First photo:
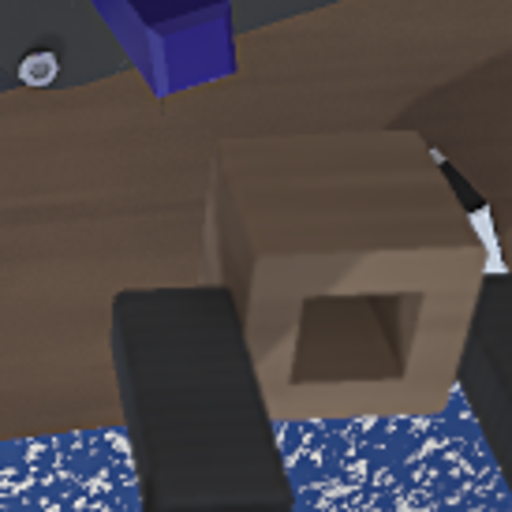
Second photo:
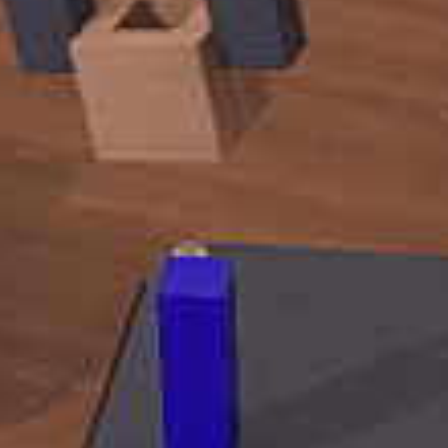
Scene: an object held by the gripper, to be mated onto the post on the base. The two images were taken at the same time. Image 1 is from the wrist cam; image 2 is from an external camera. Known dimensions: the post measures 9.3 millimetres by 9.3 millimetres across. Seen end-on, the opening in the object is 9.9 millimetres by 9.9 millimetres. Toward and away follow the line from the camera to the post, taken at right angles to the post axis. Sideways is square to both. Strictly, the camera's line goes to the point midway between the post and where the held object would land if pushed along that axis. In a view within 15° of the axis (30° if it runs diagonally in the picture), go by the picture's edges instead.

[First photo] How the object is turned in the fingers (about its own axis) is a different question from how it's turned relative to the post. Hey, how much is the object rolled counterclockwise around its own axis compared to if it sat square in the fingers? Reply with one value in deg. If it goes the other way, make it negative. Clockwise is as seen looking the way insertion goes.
0
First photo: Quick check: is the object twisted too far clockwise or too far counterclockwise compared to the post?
clockwise
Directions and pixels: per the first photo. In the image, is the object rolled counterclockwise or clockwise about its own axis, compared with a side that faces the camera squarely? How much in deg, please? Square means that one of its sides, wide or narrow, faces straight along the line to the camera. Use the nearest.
25 degrees clockwise
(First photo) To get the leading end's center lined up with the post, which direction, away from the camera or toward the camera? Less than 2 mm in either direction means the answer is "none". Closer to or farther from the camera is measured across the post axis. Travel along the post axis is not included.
toward
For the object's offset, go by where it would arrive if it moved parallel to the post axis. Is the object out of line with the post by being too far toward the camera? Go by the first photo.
No
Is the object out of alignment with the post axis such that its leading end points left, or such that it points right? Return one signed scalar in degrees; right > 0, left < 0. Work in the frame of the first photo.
9
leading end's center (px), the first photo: (303, 215)
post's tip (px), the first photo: (196, 55)
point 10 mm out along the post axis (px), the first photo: (233, 103)
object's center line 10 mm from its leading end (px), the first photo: (332, 284)
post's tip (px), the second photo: (195, 271)
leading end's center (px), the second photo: (186, 128)
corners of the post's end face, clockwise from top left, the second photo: (174, 255), (225, 258), (216, 286), (165, 283)
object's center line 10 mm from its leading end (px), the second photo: (170, 61)
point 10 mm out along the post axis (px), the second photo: (193, 209)
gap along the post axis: 25 mm
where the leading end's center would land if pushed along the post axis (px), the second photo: (193, 285)
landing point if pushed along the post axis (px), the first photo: (203, 82)
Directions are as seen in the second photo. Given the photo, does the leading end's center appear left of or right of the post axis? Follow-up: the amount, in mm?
0 mm
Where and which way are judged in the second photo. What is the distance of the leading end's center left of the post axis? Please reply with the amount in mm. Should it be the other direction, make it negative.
0
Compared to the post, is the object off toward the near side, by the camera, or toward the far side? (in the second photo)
Toward the near side, 4 mm.
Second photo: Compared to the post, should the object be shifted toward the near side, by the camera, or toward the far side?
Toward the far side, 4 mm.
